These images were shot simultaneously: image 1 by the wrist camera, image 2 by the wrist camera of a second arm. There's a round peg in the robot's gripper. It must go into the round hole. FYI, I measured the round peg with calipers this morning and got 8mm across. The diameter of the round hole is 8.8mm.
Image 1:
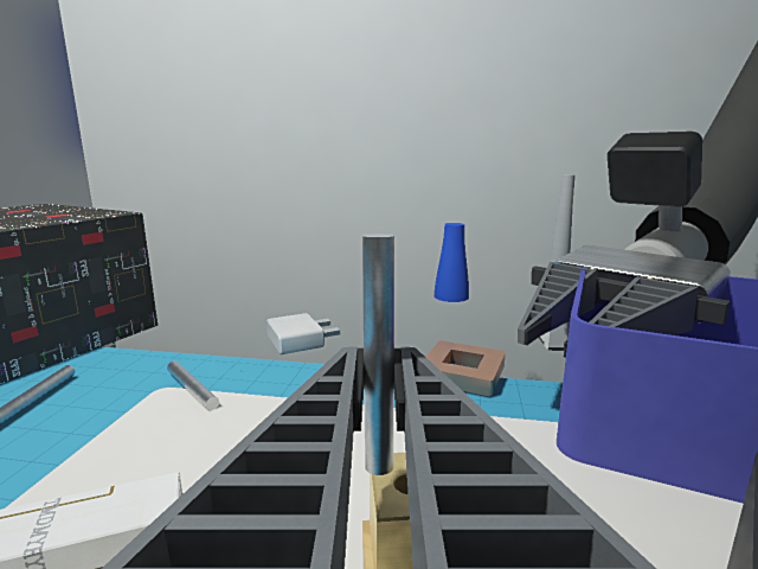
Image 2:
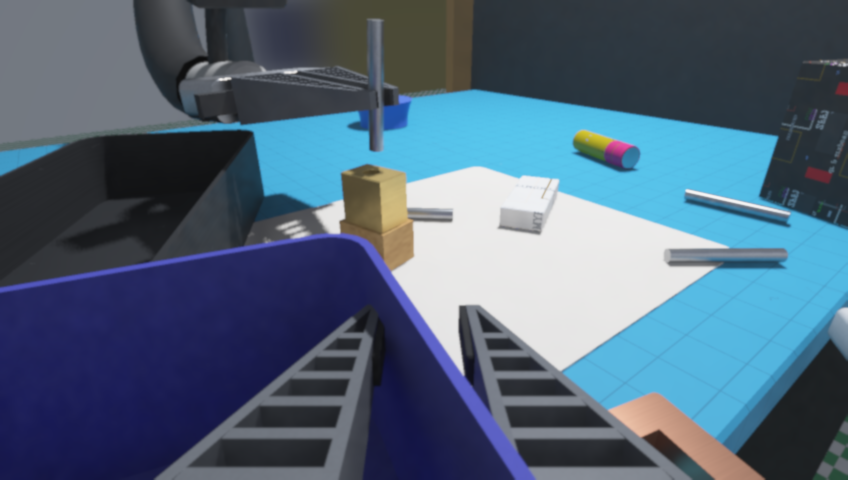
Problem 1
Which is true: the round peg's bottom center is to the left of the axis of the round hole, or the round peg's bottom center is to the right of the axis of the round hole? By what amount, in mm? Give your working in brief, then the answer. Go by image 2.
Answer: Bottom at [376, 149], round hole at [371, 171]
Gap along the axis ≈ 9.3 mm
Pushed straight in, it lands at [377, 166]
Its miss has a component of 6.3 px to the right
Scale that way ≈ 1.86 px/mm
Offset = 6.3 / 1.86 = 3.4 mm
=> Right, 3.4 mm

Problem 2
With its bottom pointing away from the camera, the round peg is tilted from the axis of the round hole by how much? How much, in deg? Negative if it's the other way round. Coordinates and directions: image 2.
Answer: 3

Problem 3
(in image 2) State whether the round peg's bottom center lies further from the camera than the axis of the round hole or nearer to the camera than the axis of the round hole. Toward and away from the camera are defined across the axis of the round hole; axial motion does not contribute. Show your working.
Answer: Image 2: bottom at [376, 149], round hole at [371, 171]
Image 1: bottom at [379, 466], round hole at [409, 483]
Let g be the gap along the axis, d the offset away from image 2's camera, and s the offset to the right in image 2
s ≈ 3.4 mm
In image 2 it looks 11.7 mm out along the axis: 0.96 g + 0.3 d = 11.7
In image 1 it looks 3.8 mm out along the axis: 0.78 g - 0.5 d + 0.37 s = 3.8
Solving: g = 9.3 mm, d = 9.4 mm
=> Further

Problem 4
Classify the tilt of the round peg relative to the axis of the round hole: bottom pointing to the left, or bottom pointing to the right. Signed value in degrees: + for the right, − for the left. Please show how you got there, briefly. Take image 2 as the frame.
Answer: Bottom at [376, 149]
50 mm back along its center line: [375, 50]
If it were straight, that would be at [370, 49]
The difference has a component of 4.8 px to the right
At about 2.05 px/mm, that's 4.8 / 2.05 = 2.3 mm
Its back end leans asin(2.3 / 50) = 3° that way, so its bottom points to the left
=> -3
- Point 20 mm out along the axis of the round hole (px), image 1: [410, 422]
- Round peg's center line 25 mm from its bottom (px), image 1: [379, 381]
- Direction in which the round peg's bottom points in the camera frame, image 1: [0.00, 0.98, 0.21]
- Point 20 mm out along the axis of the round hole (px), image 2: [368, 134]
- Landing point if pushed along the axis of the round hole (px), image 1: [379, 495]

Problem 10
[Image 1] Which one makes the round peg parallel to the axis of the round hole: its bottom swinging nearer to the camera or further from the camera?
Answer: Further

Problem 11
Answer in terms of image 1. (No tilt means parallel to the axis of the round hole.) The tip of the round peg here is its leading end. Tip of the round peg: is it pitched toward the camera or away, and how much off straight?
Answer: Toward, 4°

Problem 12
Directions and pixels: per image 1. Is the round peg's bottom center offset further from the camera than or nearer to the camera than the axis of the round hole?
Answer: Nearer

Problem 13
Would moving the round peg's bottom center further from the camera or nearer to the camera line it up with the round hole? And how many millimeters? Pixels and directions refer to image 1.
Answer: Further, 5.3 mm

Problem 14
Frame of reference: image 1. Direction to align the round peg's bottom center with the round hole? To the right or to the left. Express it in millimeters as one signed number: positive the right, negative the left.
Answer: 8.5

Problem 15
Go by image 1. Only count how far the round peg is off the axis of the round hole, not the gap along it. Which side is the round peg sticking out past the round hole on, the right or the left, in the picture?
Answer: left
